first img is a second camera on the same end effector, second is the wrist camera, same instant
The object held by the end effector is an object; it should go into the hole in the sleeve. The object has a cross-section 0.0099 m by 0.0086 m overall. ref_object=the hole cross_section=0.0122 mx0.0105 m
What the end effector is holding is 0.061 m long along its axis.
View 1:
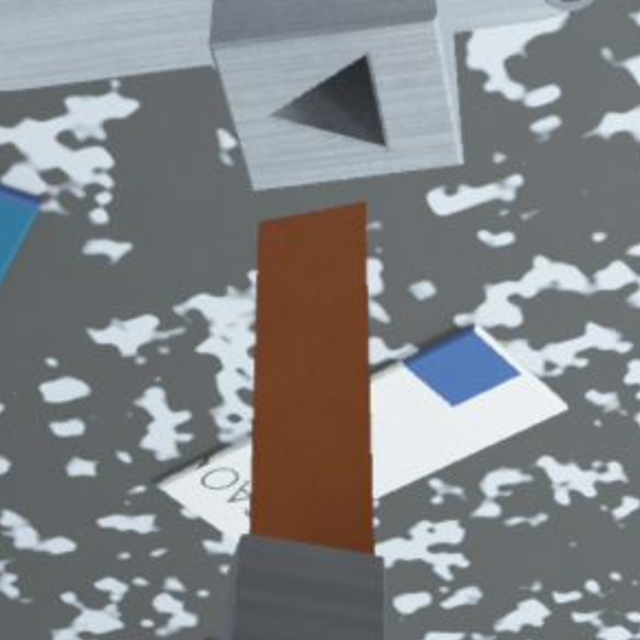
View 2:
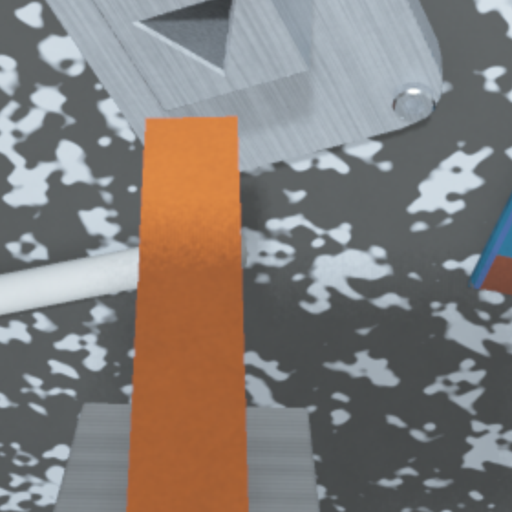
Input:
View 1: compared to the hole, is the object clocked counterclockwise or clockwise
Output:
clockwise
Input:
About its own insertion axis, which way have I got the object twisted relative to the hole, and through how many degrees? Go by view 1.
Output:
Clockwise, through 24 degrees.
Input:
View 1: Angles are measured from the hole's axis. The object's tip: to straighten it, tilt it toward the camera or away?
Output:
Away, by 5°.
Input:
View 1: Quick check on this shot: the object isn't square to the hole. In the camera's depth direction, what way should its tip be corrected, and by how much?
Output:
Away from the camera, 5°
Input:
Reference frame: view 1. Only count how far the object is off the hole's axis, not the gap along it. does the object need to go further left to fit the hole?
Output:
no
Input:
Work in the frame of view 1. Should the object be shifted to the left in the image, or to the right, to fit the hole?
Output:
It should be shifted to the right.
